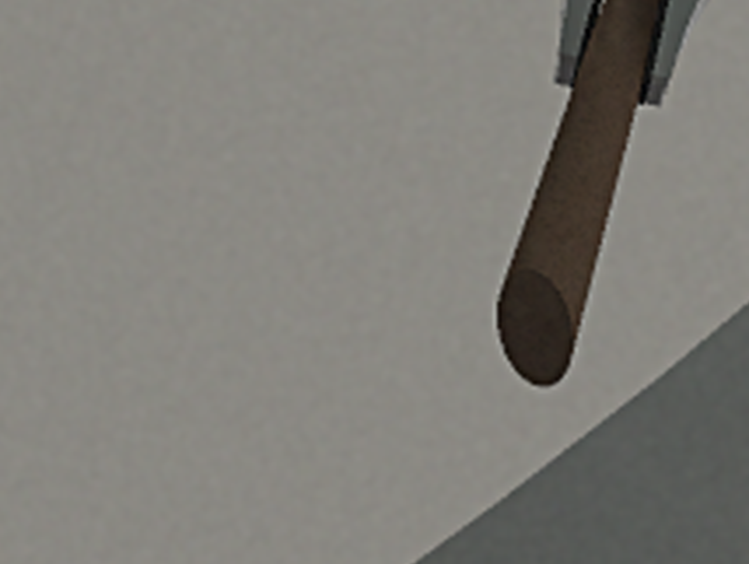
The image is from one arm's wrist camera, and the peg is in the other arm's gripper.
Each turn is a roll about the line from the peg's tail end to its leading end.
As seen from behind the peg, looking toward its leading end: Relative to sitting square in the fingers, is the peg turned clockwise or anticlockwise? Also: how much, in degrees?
clockwise, 14°
